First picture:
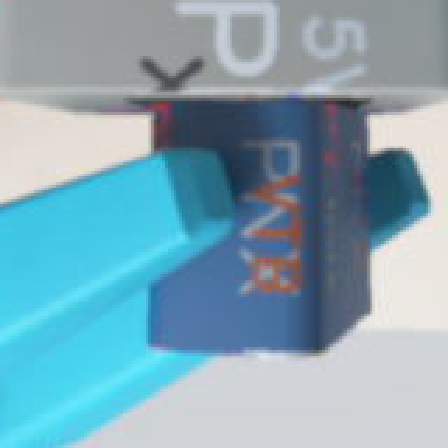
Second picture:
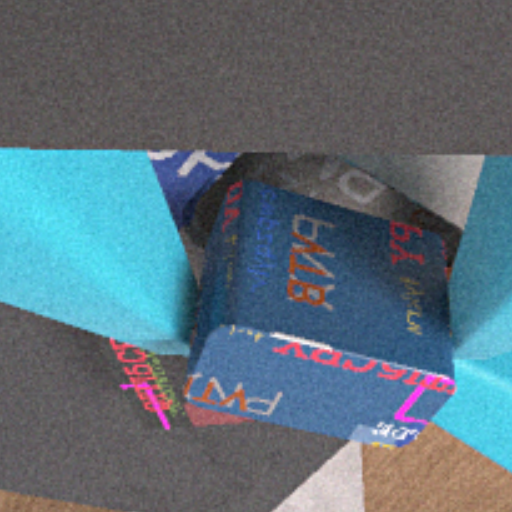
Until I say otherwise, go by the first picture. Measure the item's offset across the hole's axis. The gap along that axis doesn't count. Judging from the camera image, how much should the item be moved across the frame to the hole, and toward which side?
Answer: 3 mm toward the left
